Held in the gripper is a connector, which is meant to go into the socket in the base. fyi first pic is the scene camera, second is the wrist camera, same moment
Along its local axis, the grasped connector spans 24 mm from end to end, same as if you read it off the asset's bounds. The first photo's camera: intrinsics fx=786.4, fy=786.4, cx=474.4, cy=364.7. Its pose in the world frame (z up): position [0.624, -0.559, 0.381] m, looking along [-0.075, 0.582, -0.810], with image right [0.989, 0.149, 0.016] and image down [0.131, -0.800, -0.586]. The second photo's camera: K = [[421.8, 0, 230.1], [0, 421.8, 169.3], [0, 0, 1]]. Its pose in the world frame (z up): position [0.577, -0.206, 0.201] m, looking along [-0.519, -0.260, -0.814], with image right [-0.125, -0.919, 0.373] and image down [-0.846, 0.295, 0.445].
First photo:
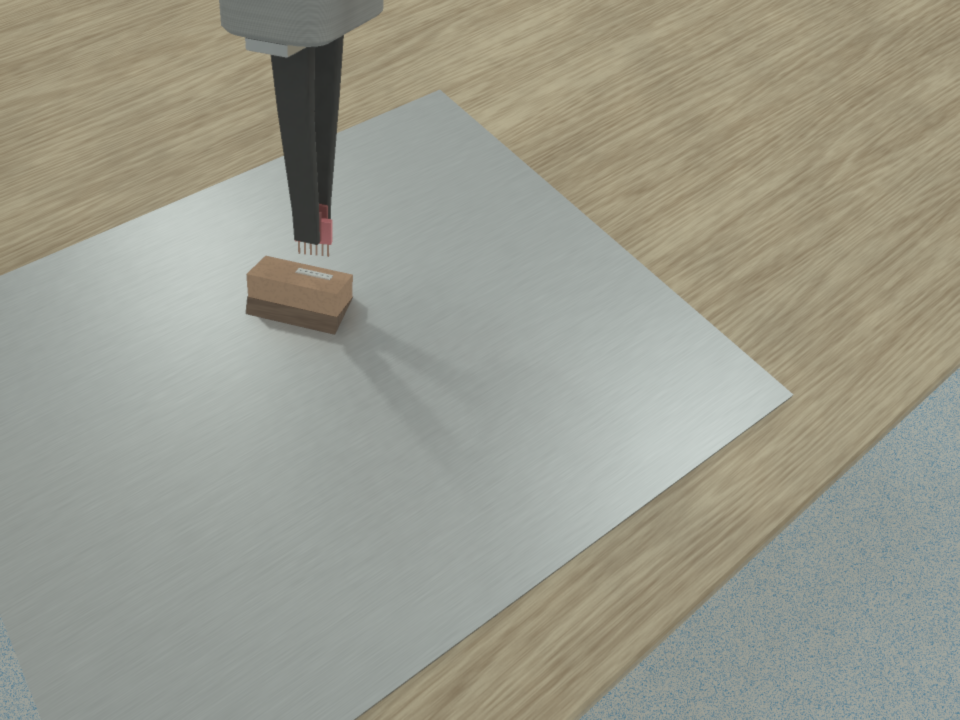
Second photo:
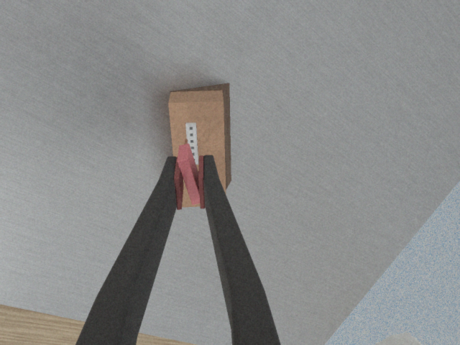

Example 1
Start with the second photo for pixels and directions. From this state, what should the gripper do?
Roll the connector 12.6 degrees clockwise, as seen from its back end. Then slide it straight in.
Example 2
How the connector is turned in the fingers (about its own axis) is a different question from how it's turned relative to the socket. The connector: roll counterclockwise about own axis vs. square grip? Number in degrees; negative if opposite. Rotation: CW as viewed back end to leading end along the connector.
12.6
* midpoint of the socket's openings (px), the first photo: (314, 273)
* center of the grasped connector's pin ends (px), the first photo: (313, 254)
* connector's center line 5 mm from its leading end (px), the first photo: (313, 247)
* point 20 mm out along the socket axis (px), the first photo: (313, 243)
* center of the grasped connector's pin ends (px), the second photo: (191, 156)
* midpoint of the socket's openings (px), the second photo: (192, 144)
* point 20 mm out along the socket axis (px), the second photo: (191, 164)
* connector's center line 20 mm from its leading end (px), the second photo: (190, 178)
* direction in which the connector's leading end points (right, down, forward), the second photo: [-0.05, -0.48, 0.87]
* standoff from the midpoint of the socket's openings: 12.7 mm
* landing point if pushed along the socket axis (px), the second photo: (192, 144)
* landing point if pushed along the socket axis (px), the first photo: (314, 273)
